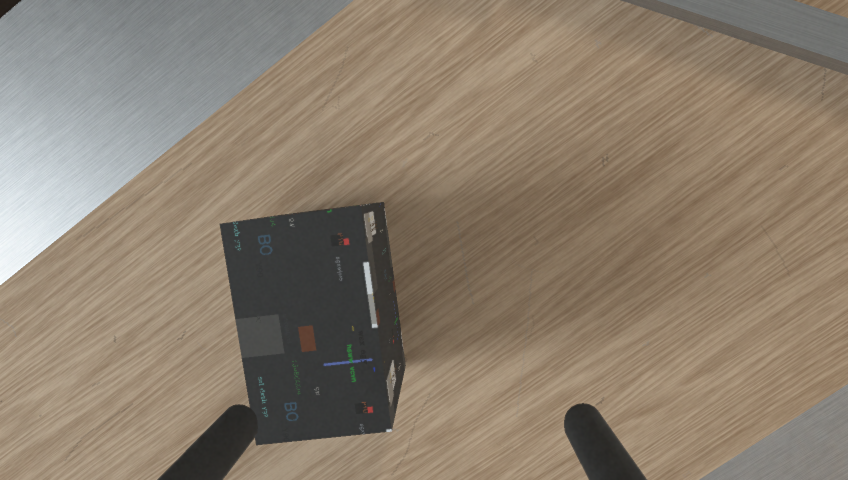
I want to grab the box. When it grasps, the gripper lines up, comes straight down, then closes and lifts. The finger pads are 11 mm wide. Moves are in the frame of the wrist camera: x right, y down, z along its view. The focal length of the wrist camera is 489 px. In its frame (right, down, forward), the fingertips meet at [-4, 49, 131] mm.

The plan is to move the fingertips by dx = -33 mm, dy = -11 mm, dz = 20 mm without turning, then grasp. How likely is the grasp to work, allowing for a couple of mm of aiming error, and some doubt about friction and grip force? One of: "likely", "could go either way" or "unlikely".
could go either way
